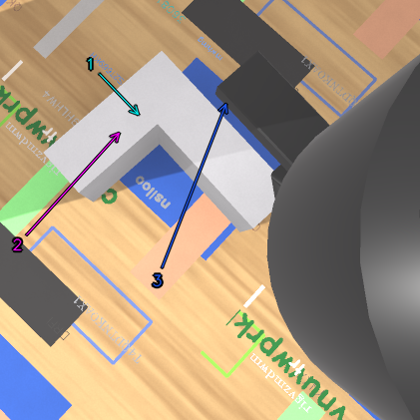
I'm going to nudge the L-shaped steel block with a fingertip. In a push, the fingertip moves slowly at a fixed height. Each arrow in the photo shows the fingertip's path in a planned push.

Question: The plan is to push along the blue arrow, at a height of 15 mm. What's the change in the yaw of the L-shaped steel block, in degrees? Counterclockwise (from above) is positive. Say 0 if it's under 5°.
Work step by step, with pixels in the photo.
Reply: The push goes from (162, 267) to (225, 104).
In the photo, it goes mostly up.
The center of mass is at (169, 147).
The push's line passes right of the center of mass.
Pushing up, right of the center of mass, turns it counterclockwise.
Answer: 44
